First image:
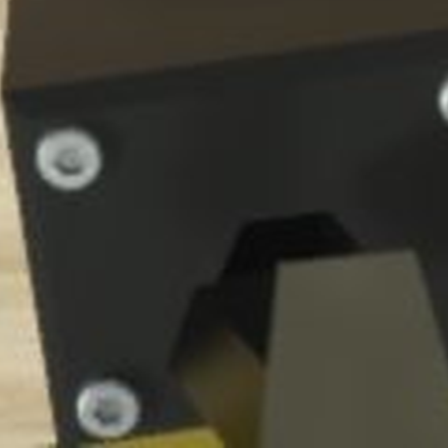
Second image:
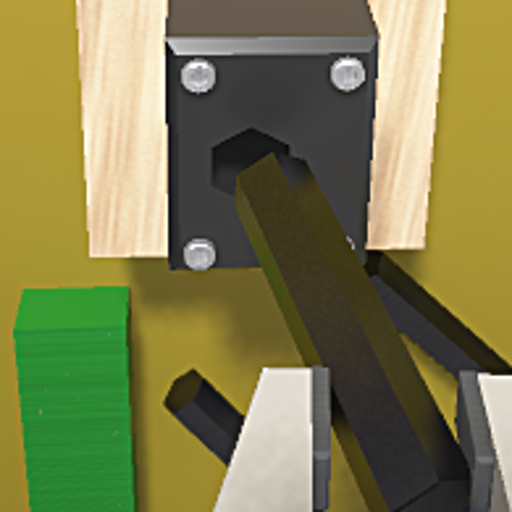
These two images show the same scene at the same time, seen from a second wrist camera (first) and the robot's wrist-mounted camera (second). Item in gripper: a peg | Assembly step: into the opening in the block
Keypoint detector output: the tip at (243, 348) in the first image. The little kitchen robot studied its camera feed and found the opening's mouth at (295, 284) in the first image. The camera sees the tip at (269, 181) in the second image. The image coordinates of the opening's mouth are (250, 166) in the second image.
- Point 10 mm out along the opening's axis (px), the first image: (306, 350)
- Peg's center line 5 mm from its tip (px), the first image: (257, 363)
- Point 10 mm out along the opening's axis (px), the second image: (253, 201)
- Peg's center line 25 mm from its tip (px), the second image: (331, 309)
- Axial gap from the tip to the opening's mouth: 12.1 mm
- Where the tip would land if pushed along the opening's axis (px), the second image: (265, 139)
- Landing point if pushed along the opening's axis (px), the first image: (234, 268)

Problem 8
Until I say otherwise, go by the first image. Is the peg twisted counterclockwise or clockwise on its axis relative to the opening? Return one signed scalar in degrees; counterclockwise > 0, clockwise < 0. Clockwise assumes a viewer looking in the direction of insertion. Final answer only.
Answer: 0

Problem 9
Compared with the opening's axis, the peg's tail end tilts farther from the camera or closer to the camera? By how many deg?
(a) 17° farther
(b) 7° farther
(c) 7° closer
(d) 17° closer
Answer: d

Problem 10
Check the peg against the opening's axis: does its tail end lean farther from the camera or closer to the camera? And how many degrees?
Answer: 17° closer

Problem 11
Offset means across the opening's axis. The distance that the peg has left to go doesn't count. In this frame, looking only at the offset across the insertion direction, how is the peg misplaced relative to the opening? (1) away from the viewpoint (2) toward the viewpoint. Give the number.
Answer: 2

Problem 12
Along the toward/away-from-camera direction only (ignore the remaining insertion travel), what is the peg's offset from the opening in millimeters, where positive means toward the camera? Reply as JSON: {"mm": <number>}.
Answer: {"mm": 2.4}

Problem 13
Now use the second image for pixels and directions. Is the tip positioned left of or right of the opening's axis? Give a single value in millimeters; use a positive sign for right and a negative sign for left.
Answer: 2.8

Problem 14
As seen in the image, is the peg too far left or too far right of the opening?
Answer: Too far right

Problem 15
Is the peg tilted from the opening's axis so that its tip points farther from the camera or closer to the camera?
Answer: Closer

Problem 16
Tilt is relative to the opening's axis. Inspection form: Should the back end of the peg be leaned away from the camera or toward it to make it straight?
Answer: The back end should be leaned 13° toward the camera.
